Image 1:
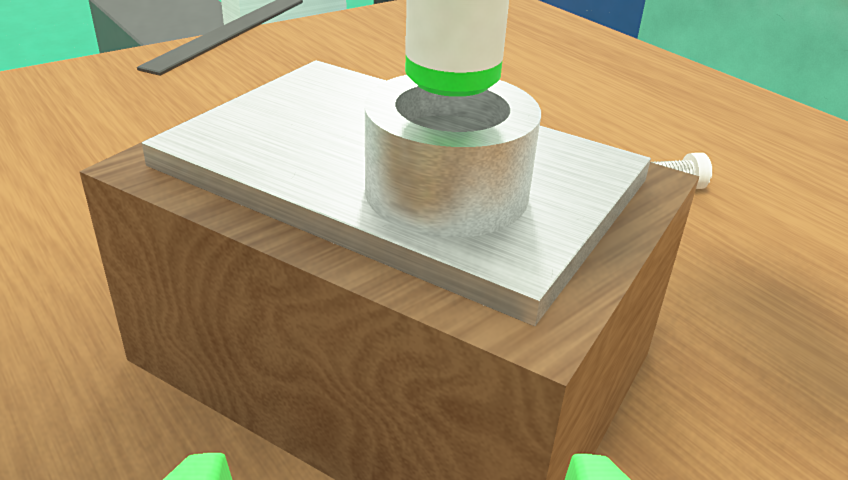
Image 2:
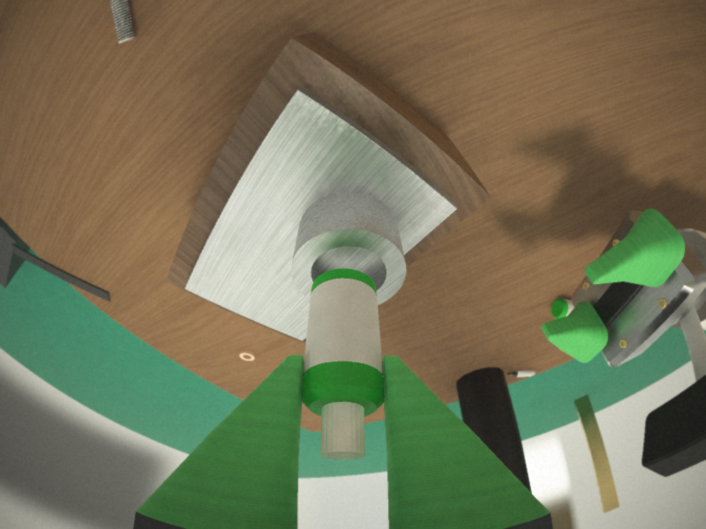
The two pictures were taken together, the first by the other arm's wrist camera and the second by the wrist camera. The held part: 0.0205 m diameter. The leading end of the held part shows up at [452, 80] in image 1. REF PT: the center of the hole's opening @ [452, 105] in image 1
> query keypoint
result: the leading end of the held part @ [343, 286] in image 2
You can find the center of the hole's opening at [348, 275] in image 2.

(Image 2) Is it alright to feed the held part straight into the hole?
Yes. It's lined up and straight, so guide it straight in.
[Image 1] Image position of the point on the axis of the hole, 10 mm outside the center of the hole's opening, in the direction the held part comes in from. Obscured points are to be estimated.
[455, 61]
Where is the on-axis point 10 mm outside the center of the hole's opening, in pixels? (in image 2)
[348, 298]
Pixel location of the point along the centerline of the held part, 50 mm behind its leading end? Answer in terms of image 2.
[342, 444]
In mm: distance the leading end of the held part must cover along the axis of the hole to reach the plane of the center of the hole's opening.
5.1 mm
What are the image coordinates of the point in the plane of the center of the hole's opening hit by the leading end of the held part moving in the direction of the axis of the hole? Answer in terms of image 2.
[343, 275]
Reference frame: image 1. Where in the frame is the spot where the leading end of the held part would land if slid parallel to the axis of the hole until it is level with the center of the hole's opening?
[450, 102]
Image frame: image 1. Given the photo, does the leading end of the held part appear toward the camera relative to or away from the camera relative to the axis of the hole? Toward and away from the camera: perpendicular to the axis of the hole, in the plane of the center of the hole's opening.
Away
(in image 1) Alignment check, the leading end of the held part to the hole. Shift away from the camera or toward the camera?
Toward
